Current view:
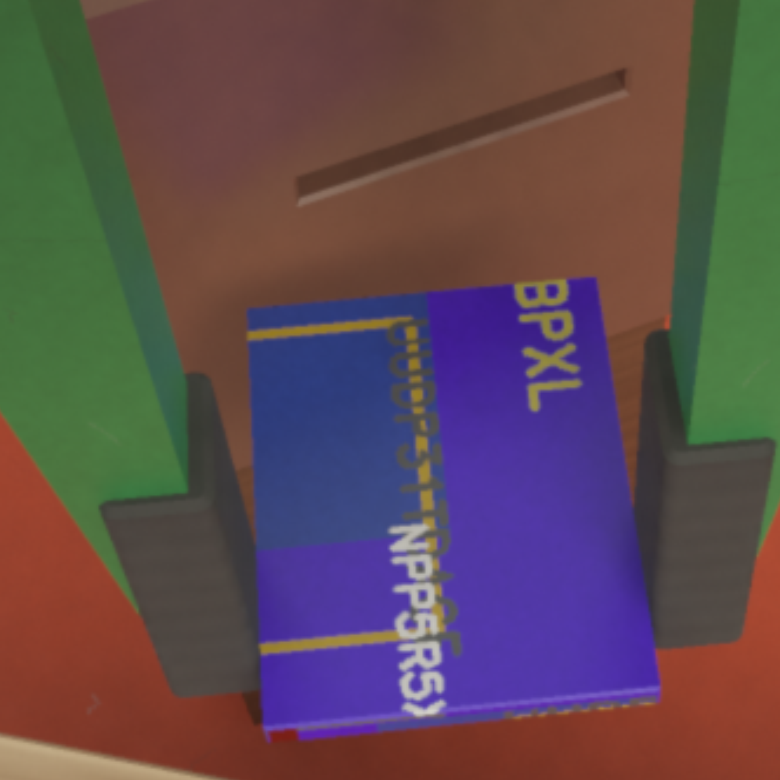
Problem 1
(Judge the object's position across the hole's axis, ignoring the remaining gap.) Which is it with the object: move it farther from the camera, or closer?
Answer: Move it closer to the camera, 3.2 mm.
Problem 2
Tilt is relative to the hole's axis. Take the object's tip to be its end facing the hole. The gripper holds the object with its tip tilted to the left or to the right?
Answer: The tip is tilted to the right.
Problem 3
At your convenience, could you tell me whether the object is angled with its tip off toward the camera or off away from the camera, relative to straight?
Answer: Away
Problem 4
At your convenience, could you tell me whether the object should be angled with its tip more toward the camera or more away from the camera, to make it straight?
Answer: Toward
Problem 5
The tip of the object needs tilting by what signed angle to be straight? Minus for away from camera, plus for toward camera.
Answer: +9°
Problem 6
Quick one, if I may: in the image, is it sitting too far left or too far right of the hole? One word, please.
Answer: left
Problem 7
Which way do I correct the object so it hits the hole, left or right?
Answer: right
